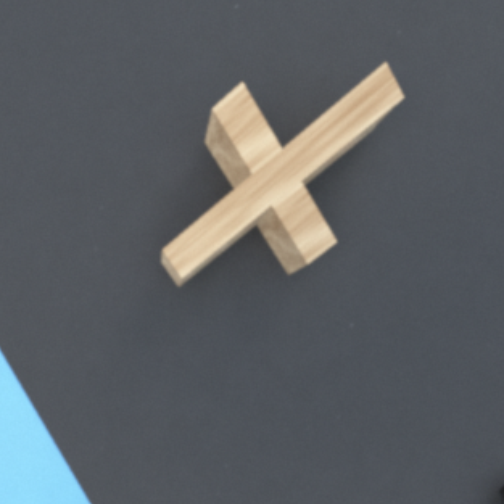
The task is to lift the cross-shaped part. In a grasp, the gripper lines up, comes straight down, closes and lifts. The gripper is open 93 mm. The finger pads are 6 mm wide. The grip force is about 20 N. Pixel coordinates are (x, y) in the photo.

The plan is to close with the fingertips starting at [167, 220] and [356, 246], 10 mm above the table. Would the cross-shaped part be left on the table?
No
